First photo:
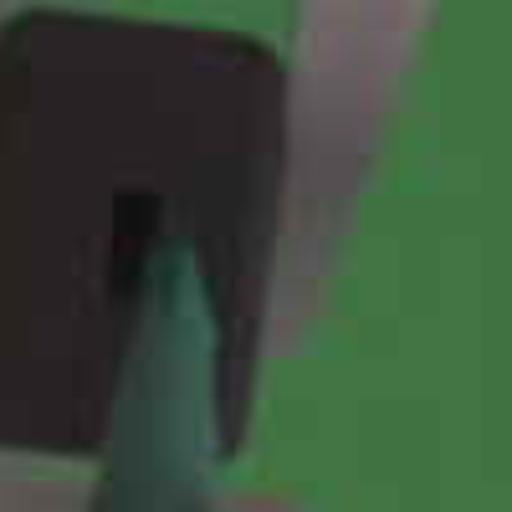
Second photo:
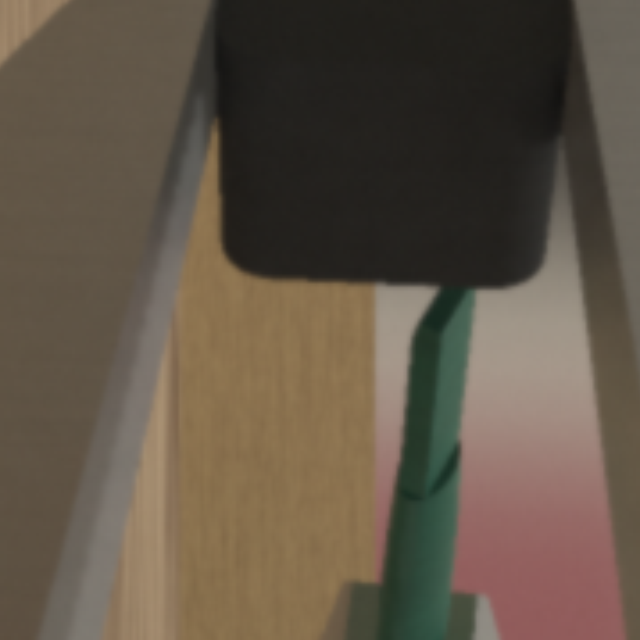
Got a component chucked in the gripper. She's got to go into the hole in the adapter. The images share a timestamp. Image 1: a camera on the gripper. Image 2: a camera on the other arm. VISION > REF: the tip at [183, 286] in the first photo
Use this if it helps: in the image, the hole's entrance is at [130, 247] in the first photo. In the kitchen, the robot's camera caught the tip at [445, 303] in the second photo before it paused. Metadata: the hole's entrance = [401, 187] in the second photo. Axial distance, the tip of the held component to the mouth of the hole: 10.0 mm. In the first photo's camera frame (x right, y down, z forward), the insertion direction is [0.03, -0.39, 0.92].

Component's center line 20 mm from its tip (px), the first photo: [170, 396]
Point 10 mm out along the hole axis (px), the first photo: [125, 293]
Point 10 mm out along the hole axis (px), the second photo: [396, 292]
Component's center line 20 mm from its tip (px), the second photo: [426, 486]
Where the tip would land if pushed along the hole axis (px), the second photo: [453, 198]
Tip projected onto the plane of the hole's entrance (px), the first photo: [185, 240]
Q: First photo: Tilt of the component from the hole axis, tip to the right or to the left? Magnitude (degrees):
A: 1° right
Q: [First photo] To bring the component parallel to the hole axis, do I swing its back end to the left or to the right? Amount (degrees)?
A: 1° right
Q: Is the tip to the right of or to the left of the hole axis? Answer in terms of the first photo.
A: Right
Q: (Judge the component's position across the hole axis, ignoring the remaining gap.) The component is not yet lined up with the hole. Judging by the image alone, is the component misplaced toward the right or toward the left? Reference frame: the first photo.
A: Toward the right
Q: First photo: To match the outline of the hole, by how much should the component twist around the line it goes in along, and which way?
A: Clockwise, 24°.
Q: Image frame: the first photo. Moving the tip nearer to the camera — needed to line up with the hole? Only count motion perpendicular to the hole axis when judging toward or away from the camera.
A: No
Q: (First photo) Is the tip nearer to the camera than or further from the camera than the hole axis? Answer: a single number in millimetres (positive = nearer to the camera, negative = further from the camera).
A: +1
